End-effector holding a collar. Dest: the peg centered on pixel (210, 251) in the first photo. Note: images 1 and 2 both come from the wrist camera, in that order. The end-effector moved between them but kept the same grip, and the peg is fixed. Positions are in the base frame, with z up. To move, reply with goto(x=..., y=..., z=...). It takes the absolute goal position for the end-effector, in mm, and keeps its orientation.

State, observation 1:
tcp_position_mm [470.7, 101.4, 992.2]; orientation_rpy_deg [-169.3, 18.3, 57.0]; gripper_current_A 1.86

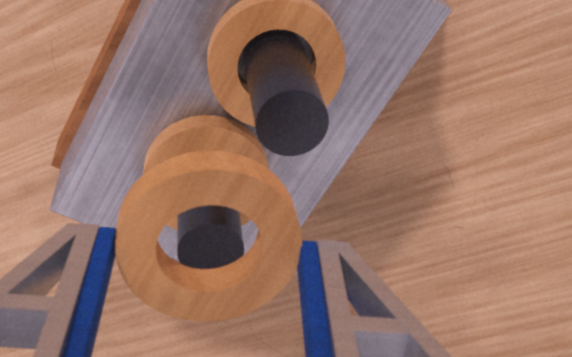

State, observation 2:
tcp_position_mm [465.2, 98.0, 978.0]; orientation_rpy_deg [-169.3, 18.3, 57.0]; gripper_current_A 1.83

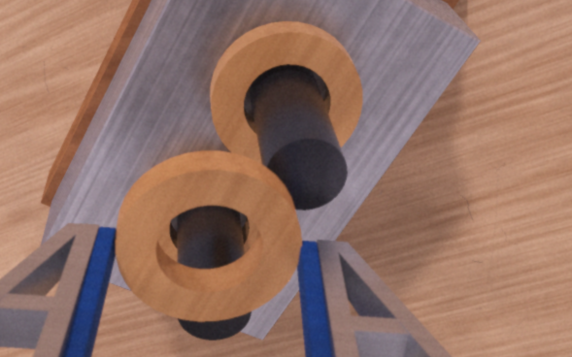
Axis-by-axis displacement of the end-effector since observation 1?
[-5.5, -3.4, -14.2]
